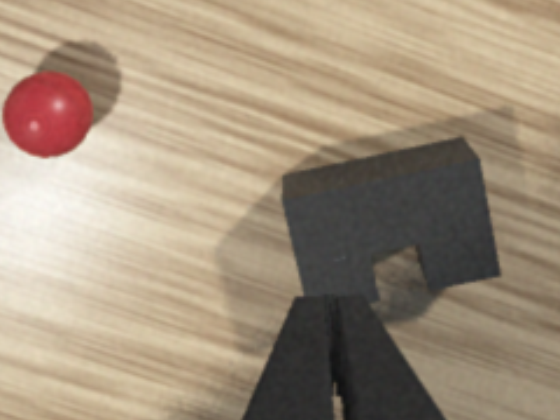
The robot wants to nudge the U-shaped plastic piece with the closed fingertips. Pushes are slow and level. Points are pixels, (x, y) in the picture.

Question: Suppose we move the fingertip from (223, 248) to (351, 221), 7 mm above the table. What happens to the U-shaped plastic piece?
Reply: It slides along with almost no turn.
